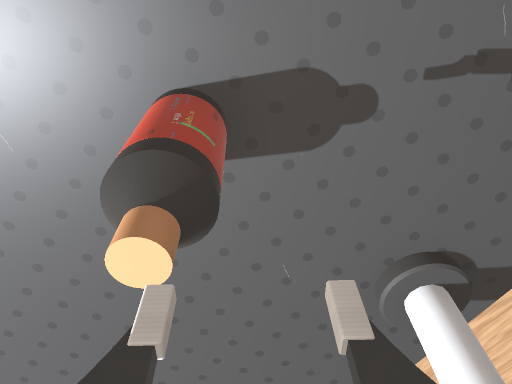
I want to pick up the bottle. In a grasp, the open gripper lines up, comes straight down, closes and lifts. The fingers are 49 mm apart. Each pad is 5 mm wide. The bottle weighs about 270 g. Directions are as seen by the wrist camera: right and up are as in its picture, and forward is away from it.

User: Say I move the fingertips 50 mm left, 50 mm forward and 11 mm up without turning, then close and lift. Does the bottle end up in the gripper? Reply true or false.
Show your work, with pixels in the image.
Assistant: Open fingertips: (89, 239) and (196, 236)
Their height above the table: 141 mm
Way in: clear.
The fingers overlap it by 18 mm from their tips.
Width at the pads: 27 mm
Once gripped, the pads press on it head-on.
Weight: about 270 g
Center of mass: (174, 165), 1 mm horizontally from the middle of where it's gripped
The pads can hold that.
Answer: true

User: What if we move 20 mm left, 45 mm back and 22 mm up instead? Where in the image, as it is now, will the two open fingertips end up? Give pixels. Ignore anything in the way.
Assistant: (32, 244) and (267, 239)

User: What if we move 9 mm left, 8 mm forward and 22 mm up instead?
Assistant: (155, 222) and (296, 219)

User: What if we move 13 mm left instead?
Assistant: (137, 292) and (287, 288)

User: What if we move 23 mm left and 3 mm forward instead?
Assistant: (108, 289) and (254, 285)
